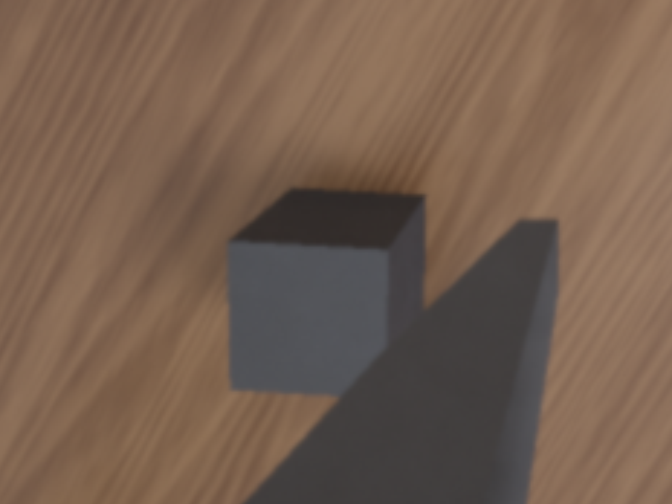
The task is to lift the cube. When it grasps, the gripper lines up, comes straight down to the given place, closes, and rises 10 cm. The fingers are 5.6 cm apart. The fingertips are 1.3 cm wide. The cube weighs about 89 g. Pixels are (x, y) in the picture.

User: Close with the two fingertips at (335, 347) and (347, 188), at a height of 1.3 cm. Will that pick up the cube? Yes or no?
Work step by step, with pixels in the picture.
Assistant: Way in: clear.
The fingers overlap it by 3.3 cm from their tips.
Width at the pads: 4.6 cm
Once gripped, the pads press on it head-on.
Weight: about 89 g
Center of mass: (335, 285), 0.2 cm horizontally from the middle of where it's gripped
The pads can hold that.
Answer: Yes
